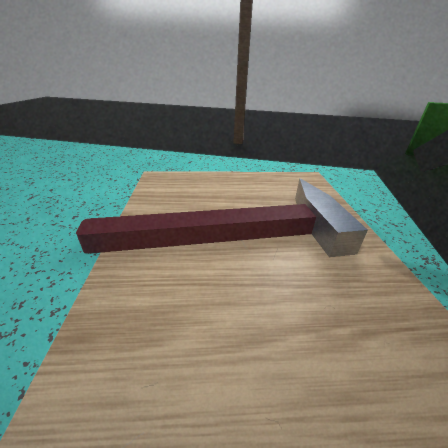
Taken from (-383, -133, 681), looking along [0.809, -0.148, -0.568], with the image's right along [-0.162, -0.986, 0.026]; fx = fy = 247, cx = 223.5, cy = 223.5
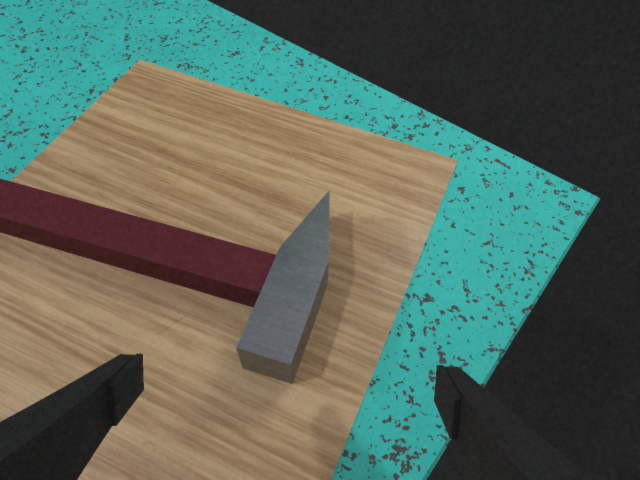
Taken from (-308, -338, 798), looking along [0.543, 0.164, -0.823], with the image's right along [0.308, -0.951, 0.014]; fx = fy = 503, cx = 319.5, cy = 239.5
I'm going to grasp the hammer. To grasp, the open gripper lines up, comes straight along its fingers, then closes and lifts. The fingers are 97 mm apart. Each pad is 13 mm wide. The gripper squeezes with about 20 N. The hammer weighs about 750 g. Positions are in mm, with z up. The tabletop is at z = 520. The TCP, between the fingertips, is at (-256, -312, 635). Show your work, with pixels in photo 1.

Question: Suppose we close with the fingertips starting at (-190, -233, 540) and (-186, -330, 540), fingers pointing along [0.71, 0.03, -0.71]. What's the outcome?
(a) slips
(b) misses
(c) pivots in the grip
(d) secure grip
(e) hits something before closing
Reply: Open fingertips: (286, 223) and (370, 215)
Their height above the table: 20 mm
Way in: clear.
The fingers overlap it by 20 mm from their tips.
Width at the pads: 30 mm
Once gripped, the pads press on it head-on.
Weight: about 750 g
Center of mass: (310, 218)
The pads can hold that.
Answer: d
